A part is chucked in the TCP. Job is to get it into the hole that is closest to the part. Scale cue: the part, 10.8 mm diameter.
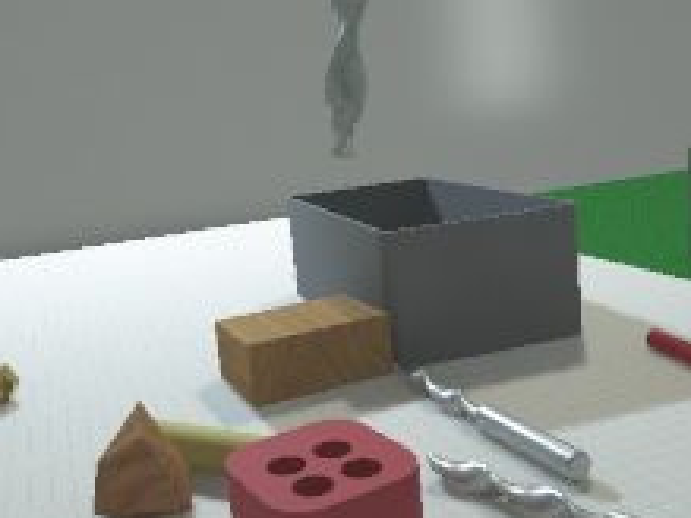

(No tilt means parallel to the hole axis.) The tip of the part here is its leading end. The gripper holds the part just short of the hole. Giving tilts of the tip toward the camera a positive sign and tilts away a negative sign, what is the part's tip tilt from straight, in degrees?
+9.0°
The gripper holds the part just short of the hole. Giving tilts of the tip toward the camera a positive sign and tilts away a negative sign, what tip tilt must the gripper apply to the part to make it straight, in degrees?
-9.0°
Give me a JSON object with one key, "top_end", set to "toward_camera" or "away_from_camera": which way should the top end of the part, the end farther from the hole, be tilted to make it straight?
{"top_end": "toward_camera"}
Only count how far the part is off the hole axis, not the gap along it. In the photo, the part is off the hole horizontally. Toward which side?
The right side
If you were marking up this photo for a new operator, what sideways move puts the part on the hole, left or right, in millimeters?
Left, 2.9 mm
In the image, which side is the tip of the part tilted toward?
Left
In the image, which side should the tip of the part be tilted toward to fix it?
Right
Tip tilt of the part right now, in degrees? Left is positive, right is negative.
+8.0°
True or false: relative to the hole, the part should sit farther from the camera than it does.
False
